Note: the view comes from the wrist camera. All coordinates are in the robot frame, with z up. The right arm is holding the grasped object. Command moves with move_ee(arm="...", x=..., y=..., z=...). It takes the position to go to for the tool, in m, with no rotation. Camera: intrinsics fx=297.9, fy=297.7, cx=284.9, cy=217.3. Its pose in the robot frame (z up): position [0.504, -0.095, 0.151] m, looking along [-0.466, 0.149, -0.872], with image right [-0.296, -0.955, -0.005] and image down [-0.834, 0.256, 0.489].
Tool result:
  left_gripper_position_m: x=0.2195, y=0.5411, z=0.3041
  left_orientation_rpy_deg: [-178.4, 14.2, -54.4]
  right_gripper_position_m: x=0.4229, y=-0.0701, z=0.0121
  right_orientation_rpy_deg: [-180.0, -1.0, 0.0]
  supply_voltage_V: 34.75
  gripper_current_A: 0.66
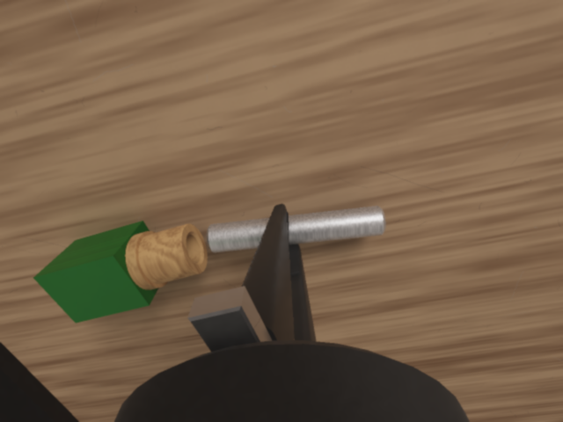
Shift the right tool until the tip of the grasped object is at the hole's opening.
move_ee(arm="right", x=0.4211, y=-0.0611, z=0.0150)
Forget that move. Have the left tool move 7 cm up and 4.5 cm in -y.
move_ee(arm="left", x=0.2195, y=0.4961, z=0.3741)
